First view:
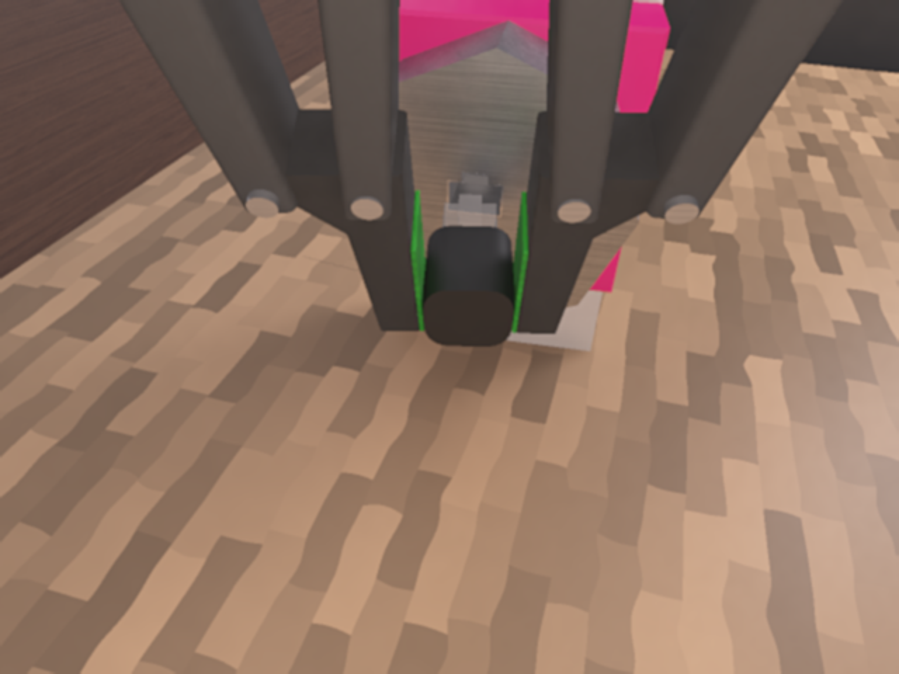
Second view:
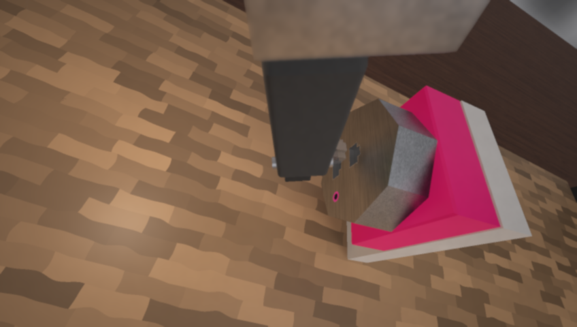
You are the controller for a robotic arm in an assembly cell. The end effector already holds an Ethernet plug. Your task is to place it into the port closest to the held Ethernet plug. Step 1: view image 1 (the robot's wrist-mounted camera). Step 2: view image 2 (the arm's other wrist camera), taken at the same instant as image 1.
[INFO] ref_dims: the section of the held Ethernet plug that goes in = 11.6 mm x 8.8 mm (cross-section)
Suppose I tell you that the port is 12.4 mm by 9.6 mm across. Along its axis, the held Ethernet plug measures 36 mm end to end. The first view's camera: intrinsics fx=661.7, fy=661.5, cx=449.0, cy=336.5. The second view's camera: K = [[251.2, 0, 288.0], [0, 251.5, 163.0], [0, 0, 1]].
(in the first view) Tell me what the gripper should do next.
Swing the Ethernet plug's tail end 9° left, pivoting on its tip. Move the Ethernet plug 0.7 mm toward the camera. Then slide it straight in.
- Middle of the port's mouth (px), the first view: [474, 198]
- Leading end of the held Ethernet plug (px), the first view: [470, 215]
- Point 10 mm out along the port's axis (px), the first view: [468, 218]
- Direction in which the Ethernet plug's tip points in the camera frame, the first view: [0.03, -0.67, 0.74]
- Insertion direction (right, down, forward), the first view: [0.17, -0.61, 0.77]
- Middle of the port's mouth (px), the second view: [353, 154]
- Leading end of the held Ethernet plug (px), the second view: [341, 151]
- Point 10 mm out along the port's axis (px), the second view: [337, 149]
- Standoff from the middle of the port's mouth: 7.1 mm
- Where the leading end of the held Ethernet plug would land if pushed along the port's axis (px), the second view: [352, 155]
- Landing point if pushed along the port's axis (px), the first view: [474, 201]
